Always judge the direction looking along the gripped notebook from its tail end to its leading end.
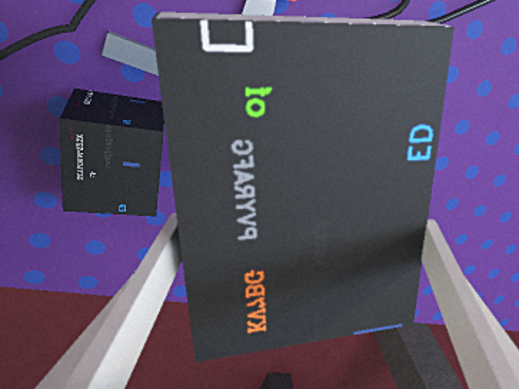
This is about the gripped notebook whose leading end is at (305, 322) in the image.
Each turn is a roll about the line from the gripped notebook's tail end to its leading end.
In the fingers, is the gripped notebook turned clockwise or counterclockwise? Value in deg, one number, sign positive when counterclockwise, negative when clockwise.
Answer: 13
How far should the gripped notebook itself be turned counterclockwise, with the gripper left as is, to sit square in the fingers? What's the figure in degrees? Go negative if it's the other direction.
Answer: -13
